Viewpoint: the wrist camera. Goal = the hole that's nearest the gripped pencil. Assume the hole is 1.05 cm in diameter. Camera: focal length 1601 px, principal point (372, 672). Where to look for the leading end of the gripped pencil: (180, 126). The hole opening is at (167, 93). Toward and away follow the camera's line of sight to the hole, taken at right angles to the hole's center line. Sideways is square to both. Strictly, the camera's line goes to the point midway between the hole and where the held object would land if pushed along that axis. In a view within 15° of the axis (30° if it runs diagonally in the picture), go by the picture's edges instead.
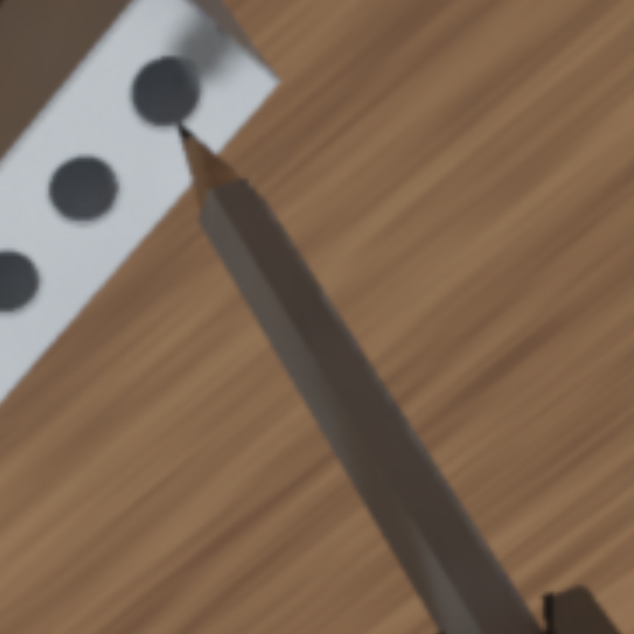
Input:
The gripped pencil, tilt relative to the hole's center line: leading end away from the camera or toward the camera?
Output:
toward
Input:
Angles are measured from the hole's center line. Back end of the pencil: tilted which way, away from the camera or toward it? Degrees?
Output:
Away from the camera, 5°
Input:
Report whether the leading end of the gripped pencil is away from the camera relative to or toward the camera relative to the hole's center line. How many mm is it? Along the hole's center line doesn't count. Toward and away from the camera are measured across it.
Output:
away, 0.3 mm
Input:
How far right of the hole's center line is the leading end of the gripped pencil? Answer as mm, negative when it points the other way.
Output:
-0.8
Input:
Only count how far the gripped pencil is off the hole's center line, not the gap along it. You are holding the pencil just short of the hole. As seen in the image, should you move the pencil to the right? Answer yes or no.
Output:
Yes
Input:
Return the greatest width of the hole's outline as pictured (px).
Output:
72 px
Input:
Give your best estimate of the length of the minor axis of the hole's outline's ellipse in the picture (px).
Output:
68 px
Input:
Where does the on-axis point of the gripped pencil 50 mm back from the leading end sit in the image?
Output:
(304, 327)
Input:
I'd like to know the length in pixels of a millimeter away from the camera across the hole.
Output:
6.5
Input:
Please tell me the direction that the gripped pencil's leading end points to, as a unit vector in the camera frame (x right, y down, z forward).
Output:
[-0.38, -0.70, 0.60]
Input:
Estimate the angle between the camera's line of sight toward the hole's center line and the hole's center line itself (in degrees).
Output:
27°
